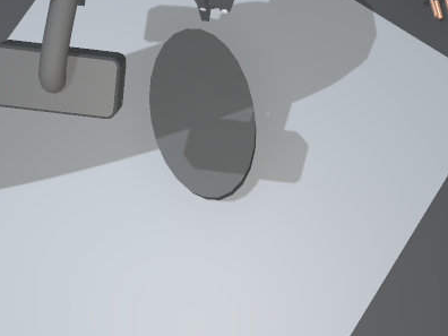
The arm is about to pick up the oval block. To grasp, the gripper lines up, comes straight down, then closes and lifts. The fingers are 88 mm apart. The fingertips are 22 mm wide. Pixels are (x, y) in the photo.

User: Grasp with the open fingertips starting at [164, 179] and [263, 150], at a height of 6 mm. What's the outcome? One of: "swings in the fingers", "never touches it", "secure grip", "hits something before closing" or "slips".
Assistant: secure grip
